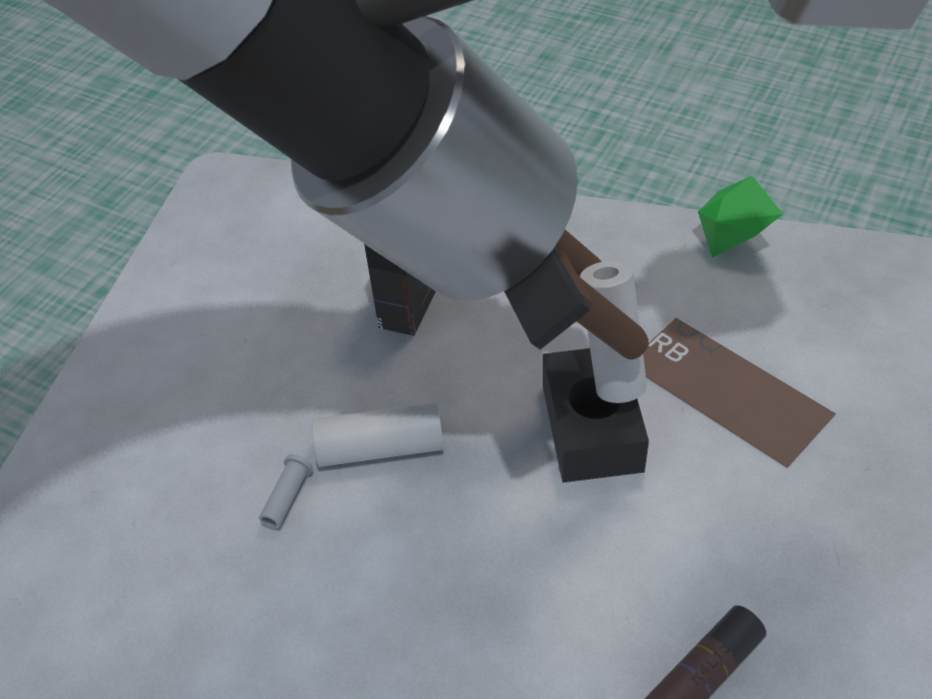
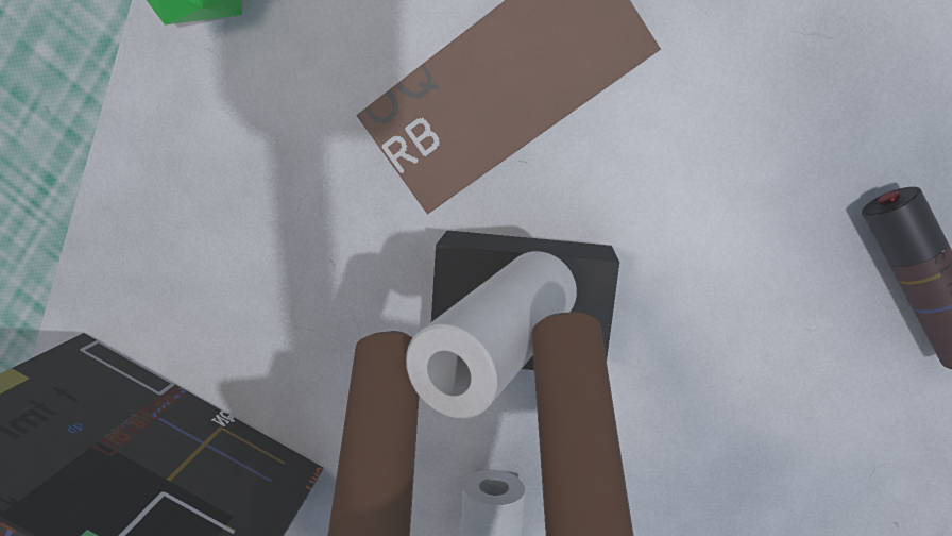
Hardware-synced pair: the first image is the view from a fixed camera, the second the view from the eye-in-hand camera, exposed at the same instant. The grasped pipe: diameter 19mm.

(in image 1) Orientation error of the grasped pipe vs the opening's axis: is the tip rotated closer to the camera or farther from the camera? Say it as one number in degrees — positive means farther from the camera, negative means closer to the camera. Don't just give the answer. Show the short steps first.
Tip at (621, 388)
30 mm back along its center line: (612, 320)
If it were straight, that would be at (626, 336)
The difference has a component of 17.7 px farther from the camera
At about 2.08 px/mm, that's 17.7 / 2.08 = 8.5 mm
Its rear end leans asin(8.5 / 30) = 16° that way, so its tip points closer to the camera
=> -16
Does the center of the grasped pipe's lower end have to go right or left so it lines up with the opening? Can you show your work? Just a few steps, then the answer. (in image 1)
Tip at (621, 388), opening at (595, 397)
Gap along the axis ≈ 8.1 mm
Pushed straight in, it lands at (620, 401)
Its miss has a component of 25.3 px right
Scale that way ≈ 2.62 px/mm
Offset = 25.3 / 2.62 = 9.7 mm
=> Left
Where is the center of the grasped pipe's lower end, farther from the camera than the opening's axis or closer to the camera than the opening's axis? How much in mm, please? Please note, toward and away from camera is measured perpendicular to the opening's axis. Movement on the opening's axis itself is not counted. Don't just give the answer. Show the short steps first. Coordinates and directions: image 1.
Image 1: tip at (621, 388), opening at (595, 397)
Image 2: tip at (539, 287), opening at (525, 311)
Let g be the gap along the axis, d the offset away from image 1's camera, and s the offset to the right in image 1
s ≈ 9.6 mm
In image 1 it looks 4.4 mm out along the axis: 0.61 g + 0.79 d - 0.02 s = 4.4
In image 2 it looks 3.1 mm across the axis (right is positive): -0.96 d + 0.26 s = 3.1
Solving: g = 8.3 mm, d = -0.6 mm
=> 0.6 mm closer
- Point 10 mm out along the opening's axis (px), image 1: (596, 381)
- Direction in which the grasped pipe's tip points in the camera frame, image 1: [0.19, 0.84, 0.51]
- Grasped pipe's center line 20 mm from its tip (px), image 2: (509, 316)
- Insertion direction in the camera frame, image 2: [0.10, -0.24, 0.97]
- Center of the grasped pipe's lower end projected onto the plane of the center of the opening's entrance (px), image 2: (540, 279)
